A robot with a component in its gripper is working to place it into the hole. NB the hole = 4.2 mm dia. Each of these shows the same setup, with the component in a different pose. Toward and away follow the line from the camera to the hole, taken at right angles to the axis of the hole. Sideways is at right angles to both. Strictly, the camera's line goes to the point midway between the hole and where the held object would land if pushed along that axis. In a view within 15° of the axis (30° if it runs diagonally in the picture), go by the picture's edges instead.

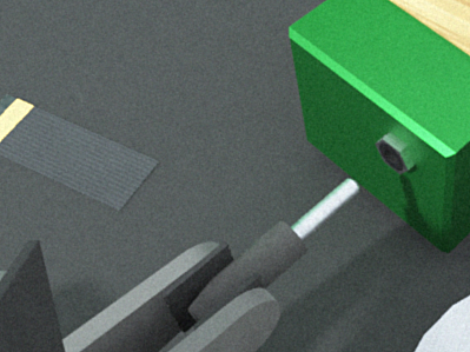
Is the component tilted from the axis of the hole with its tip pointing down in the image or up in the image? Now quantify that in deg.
0 degrees
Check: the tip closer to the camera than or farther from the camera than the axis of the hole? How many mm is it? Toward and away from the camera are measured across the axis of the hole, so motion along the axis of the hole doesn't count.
farther, 1 mm
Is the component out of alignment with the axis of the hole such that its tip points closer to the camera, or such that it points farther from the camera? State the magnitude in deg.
0 degrees
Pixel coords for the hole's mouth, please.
x=391, y=156
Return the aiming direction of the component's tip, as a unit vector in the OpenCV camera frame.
[0.68, -0.58, 0.45]

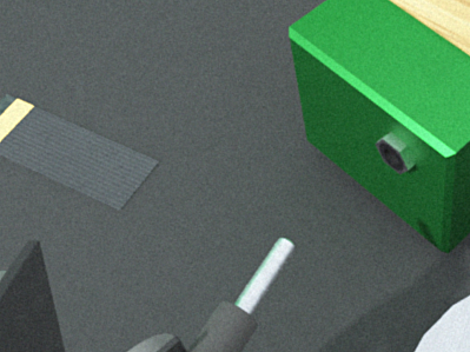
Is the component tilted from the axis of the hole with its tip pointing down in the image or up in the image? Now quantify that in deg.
up, 15 degrees
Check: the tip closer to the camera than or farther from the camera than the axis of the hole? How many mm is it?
closer, 1 mm
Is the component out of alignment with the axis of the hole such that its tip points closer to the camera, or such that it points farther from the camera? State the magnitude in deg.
farther, 10 degrees
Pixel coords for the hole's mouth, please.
x=391, y=156
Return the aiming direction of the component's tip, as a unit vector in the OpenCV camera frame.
[0.43, -0.69, 0.58]

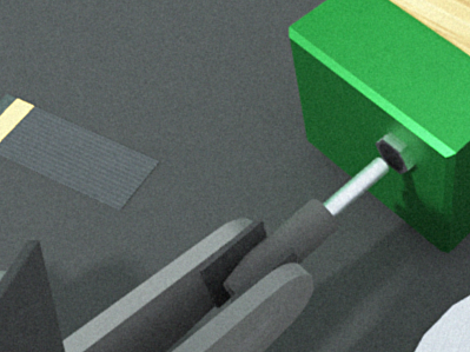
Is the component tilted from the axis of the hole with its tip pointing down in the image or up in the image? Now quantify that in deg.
0 degrees
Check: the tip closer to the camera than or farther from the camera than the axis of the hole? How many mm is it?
0 mm
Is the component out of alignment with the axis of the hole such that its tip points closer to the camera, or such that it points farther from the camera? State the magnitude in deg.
0 degrees
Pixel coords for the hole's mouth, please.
x=391, y=156
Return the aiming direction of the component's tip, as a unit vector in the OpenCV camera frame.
[0.68, -0.58, 0.45]

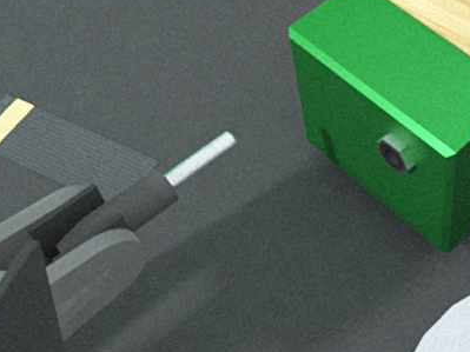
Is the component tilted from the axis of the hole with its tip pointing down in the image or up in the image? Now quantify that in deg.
down, 2 degrees
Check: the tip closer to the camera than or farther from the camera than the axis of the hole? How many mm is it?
farther, 16 mm
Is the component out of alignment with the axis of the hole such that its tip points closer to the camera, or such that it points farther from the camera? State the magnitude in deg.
closer, 1 degree
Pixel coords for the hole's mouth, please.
x=391, y=156
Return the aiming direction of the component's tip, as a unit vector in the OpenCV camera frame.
[0.71, -0.56, 0.43]

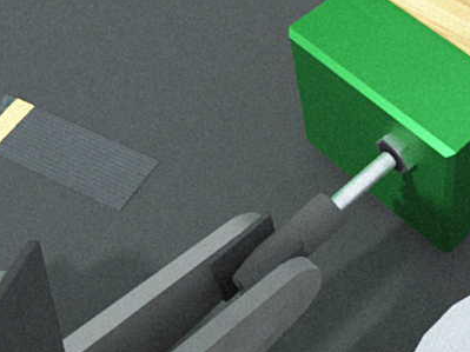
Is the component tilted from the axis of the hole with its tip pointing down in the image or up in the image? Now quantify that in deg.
0 degrees
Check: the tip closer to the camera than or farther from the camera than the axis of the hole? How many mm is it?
0 mm
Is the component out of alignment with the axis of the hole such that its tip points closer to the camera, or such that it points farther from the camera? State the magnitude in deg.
0 degrees
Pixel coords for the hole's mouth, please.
x=391, y=156
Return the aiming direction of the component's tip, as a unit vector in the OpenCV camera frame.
[0.68, -0.58, 0.44]

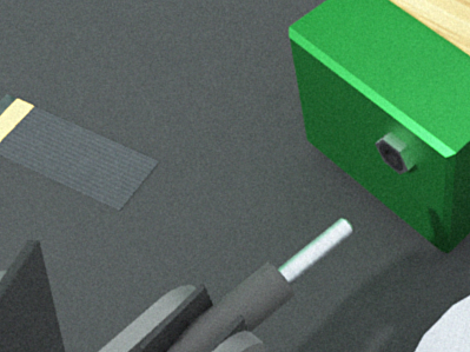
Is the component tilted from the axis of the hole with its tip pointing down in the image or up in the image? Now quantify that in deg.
down, 2 degrees
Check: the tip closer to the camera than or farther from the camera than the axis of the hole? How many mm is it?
closer, 4 mm
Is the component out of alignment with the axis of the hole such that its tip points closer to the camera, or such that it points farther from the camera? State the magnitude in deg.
closer, 1 degree
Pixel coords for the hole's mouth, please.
x=391, y=156
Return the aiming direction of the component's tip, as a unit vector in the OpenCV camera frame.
[0.72, -0.55, 0.43]

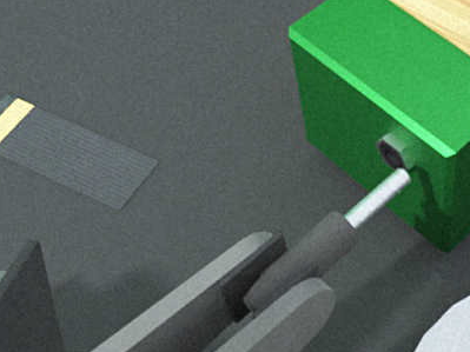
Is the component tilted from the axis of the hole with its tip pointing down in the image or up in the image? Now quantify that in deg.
0 degrees
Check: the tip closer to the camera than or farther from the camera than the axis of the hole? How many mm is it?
closer, 4 mm
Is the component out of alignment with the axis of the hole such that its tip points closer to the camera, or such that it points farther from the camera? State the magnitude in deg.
0 degrees
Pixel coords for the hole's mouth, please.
x=391, y=156
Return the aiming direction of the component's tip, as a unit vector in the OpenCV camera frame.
[0.68, -0.58, 0.45]
